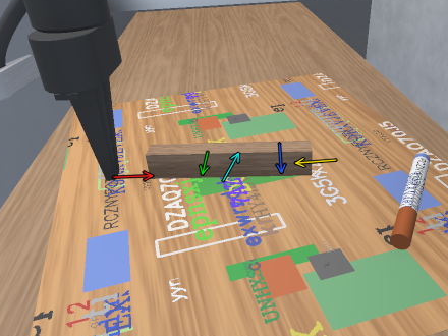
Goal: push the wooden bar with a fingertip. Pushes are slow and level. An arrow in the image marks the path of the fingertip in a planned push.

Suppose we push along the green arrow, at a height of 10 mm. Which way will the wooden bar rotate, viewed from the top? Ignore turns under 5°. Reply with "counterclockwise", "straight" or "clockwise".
counterclockwise
